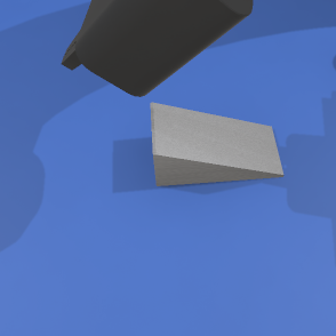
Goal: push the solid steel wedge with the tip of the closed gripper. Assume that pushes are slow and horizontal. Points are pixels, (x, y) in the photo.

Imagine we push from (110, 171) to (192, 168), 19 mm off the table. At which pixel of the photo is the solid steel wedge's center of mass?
(199, 147)

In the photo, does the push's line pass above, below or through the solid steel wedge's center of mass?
Below it

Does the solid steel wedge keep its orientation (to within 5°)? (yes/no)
no
